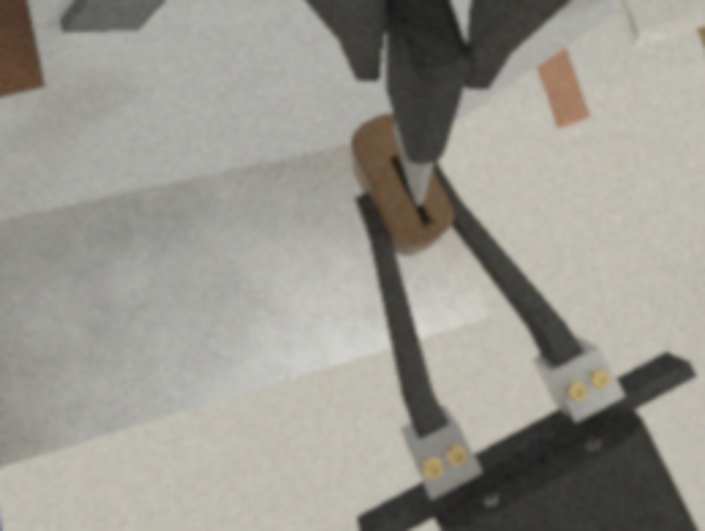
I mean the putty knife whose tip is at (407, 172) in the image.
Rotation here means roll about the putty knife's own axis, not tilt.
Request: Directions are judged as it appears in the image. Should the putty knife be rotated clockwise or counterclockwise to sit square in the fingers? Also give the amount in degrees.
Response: 21° clockwise

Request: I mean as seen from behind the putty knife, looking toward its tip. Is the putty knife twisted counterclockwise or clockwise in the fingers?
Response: Counterclockwise
